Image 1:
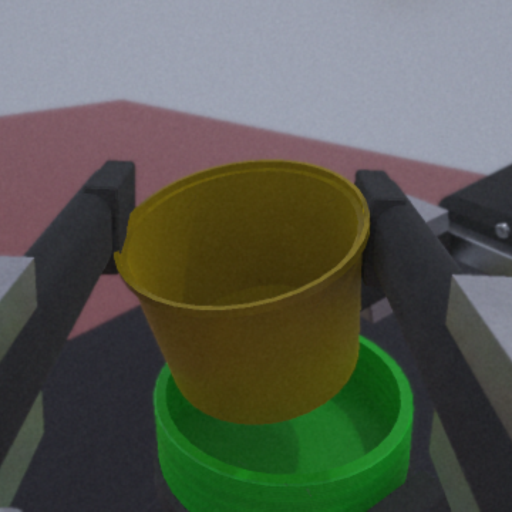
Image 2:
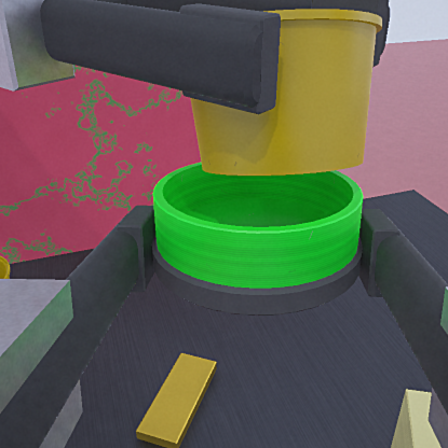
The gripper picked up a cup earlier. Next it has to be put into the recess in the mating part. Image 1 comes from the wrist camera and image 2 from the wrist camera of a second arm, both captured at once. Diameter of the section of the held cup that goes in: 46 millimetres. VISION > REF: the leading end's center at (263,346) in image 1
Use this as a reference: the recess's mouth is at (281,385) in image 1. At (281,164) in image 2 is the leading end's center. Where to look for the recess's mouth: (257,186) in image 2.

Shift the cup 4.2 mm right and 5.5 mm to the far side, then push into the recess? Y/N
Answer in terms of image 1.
No. That move goes the wrong way. Tilt the cup's tail end 8° right and 10° to the far side, pivoting on its leading end. Move the cup 4.2 mm right and 5.5 mm to the near side. Then push it straight in.
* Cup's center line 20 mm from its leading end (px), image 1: (251,283)
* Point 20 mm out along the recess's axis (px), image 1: (281,313)
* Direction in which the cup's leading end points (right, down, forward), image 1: [0.17, 0.86, 0.48]
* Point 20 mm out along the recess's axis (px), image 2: (258,120)
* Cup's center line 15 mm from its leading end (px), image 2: (279,111)
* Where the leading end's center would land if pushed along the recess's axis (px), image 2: (281,187)
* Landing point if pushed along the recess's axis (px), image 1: (264,370)
